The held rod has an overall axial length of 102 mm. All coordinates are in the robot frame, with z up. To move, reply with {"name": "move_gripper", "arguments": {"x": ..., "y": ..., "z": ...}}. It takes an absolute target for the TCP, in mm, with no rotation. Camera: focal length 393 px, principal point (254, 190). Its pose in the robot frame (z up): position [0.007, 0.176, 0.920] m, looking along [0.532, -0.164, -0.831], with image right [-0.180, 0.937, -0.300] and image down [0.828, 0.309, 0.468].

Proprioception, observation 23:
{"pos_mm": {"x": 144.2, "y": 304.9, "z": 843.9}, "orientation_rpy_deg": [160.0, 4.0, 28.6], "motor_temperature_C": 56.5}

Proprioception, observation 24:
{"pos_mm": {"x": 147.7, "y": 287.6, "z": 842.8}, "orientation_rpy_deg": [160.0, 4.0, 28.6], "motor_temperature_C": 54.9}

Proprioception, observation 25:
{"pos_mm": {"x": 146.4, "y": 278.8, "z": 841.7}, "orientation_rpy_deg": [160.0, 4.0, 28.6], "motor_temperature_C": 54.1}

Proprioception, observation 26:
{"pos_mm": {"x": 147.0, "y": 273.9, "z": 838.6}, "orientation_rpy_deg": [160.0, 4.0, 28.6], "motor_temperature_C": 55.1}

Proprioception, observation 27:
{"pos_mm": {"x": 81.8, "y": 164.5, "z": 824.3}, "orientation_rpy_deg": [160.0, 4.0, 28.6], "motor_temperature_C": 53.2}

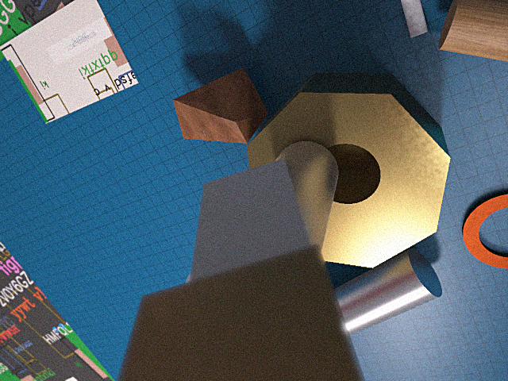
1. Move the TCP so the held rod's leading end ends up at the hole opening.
{"name": "move_gripper", "arguments": {"x": 79.0, "y": 182.2, "z": 820.5}}
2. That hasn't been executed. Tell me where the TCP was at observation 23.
{"x": 144.2, "y": 304.9, "z": 843.9}
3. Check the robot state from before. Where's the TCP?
{"x": 81.8, "y": 164.5, "z": 824.3}
